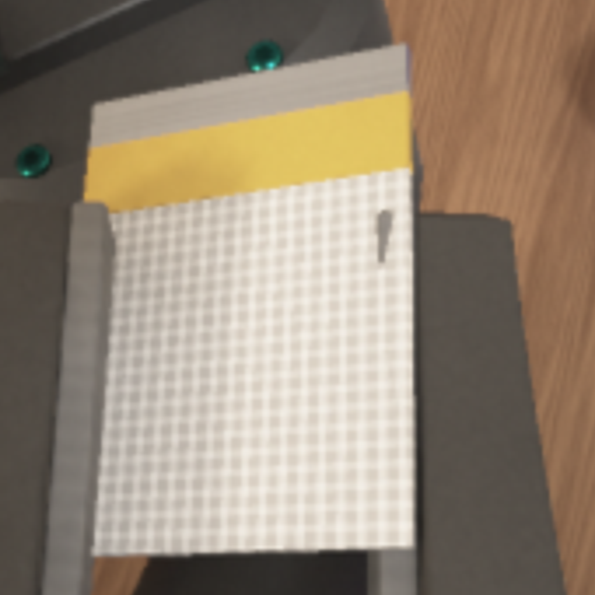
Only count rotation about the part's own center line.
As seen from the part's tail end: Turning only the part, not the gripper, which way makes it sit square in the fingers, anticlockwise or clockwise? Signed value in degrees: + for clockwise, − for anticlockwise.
22

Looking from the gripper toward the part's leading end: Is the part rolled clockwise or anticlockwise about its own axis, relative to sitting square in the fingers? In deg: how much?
22° anticlockwise

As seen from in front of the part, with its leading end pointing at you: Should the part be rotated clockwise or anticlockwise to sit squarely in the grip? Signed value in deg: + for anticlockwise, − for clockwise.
22

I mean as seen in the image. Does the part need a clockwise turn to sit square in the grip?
yes
